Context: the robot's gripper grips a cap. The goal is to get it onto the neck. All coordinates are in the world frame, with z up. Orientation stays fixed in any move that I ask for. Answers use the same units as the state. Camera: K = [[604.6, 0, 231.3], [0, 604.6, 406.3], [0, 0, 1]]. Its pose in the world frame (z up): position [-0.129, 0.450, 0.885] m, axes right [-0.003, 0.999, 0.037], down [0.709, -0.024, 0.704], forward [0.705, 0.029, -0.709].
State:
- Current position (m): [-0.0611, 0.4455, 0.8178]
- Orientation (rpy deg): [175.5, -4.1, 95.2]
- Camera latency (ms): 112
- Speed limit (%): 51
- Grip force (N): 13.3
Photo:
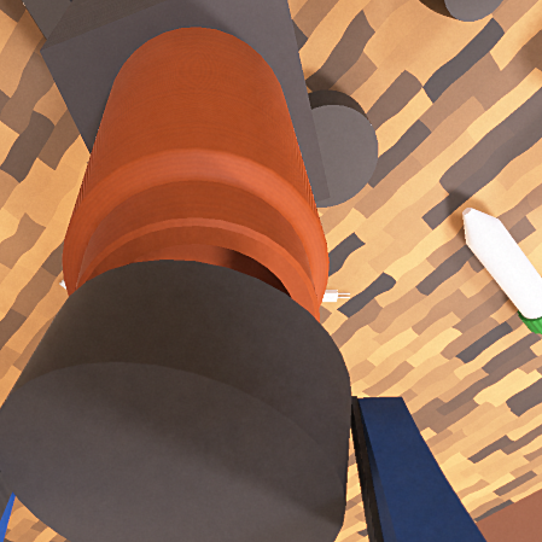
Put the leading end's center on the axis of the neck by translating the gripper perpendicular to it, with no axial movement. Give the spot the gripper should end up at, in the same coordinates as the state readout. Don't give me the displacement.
[-0.0612, 0.4454, 0.8178]
